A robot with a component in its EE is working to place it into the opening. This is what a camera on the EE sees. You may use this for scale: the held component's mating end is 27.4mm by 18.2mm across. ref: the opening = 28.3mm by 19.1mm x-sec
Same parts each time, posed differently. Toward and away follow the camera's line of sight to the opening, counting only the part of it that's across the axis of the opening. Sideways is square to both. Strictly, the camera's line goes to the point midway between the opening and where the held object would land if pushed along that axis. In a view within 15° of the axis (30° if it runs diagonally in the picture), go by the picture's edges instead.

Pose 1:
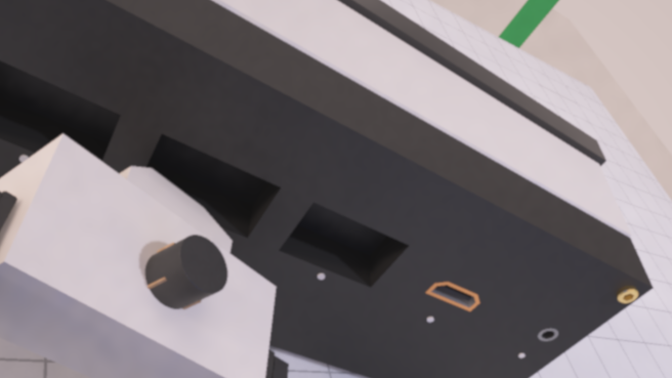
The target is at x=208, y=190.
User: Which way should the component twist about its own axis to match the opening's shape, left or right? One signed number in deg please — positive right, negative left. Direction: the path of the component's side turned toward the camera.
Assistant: -23
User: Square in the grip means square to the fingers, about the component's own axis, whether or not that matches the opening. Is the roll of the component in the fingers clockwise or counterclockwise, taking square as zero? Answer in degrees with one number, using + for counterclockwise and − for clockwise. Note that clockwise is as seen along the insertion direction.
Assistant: -3
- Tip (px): x=163, y=197
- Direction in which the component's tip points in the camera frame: [-0.03, -0.79, 0.61]

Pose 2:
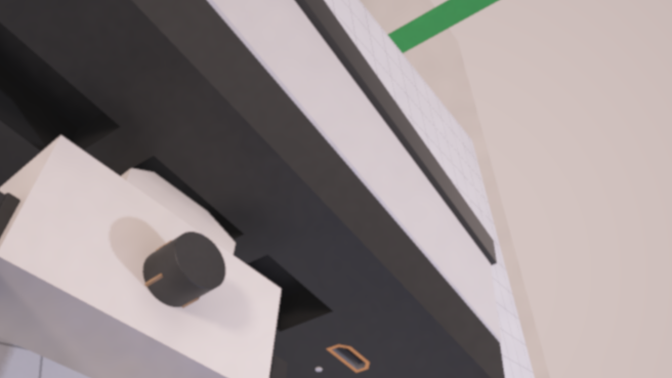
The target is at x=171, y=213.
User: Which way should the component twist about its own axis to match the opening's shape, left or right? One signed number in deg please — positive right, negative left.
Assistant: +5
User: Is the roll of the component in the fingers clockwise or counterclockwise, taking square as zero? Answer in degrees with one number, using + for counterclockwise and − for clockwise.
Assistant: 0
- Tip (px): x=167, y=202
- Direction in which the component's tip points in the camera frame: [-0.02, -0.77, 0.64]

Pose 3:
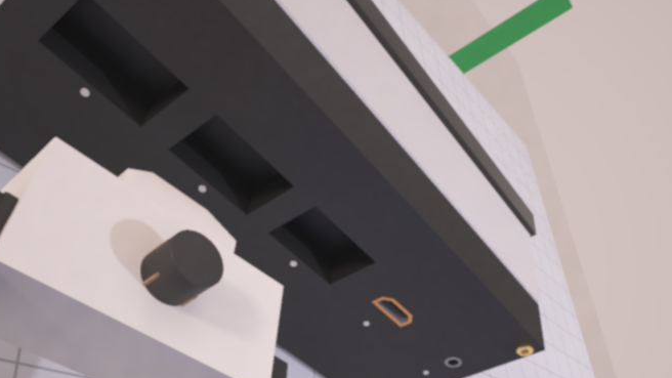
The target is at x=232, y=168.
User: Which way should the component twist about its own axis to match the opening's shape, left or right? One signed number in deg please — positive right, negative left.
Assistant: +2
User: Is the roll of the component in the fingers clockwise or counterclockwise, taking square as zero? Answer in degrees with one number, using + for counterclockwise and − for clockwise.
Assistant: +2
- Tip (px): x=167, y=202
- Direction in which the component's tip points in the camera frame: [-0.02, -0.77, 0.64]

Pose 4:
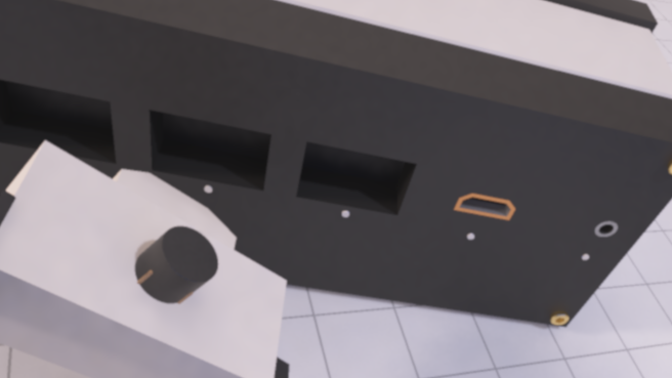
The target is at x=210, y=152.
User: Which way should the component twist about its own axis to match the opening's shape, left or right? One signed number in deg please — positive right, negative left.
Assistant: -32
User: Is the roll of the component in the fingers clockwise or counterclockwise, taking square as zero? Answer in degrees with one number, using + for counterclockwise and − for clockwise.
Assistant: +7
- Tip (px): x=167, y=202
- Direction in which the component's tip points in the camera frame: [-0.02, -0.77, 0.64]

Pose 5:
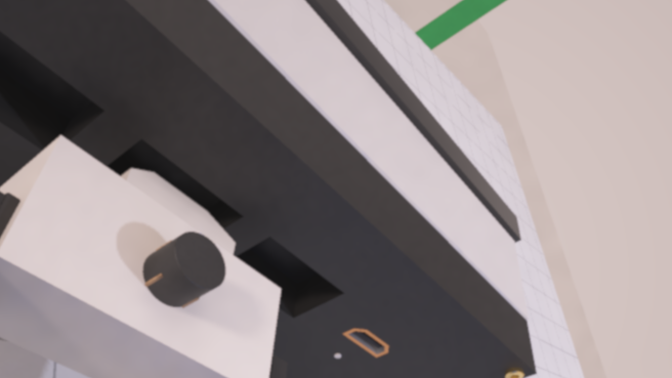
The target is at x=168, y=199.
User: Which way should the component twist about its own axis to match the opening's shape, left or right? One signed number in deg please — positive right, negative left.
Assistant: 0
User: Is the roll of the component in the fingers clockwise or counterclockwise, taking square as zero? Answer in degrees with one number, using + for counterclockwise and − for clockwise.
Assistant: 0
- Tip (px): x=167, y=202
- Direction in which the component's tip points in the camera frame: [-0.02, -0.77, 0.64]

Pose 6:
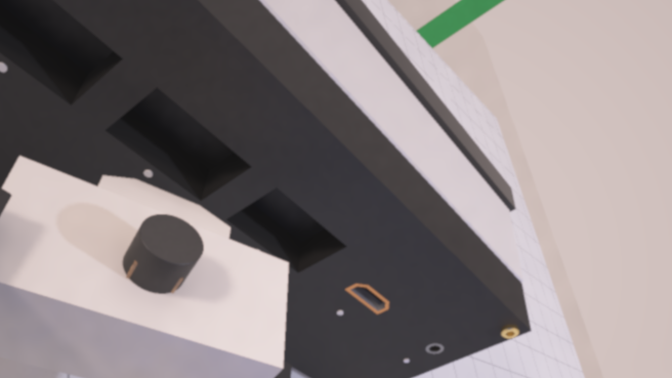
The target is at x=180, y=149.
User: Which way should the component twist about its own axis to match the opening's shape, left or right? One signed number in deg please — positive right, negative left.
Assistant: +18
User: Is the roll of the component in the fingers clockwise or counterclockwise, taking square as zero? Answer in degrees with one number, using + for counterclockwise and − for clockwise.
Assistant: +18
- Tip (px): x=160, y=206
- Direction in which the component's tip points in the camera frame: [-0.08, -0.73, 0.67]

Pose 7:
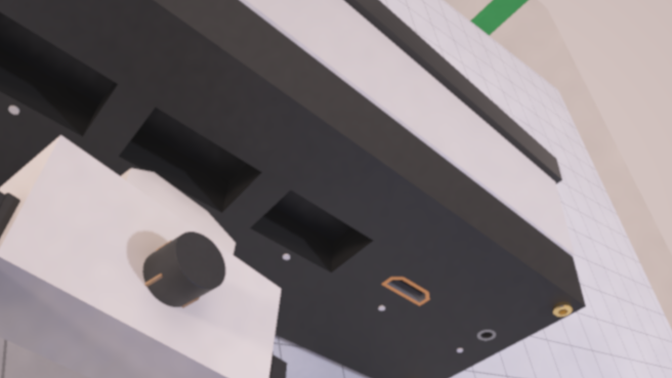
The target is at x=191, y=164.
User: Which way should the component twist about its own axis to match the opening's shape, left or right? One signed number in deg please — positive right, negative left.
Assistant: -11
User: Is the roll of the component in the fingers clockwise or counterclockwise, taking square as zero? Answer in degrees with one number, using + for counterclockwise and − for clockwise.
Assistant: 0
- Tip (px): x=167, y=202
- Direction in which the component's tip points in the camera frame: [-0.02, -0.77, 0.64]

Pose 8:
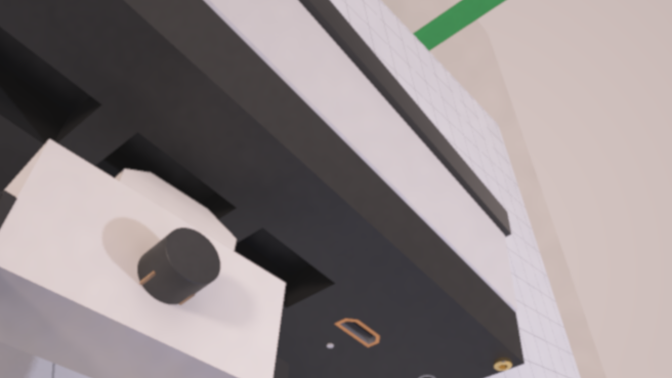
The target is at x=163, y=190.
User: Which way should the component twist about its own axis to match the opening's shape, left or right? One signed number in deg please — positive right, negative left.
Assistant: +5
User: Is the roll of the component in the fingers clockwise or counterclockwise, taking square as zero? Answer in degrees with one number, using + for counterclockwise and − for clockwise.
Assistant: +5
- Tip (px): x=167, y=202
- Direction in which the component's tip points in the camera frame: [-0.02, -0.77, 0.64]
